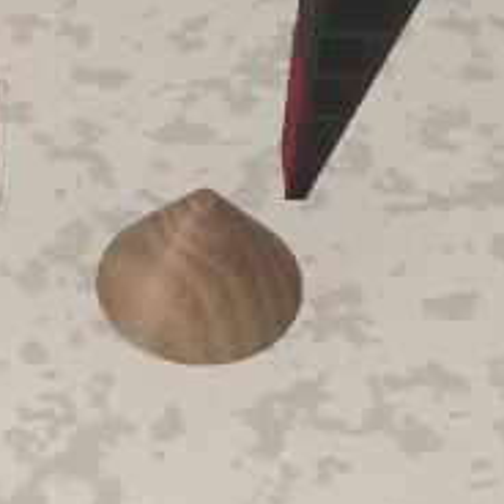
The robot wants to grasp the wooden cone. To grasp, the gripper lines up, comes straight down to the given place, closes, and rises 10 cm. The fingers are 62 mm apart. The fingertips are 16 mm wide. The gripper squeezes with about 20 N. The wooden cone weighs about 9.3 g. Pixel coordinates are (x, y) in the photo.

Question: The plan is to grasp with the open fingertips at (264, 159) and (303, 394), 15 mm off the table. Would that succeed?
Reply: No
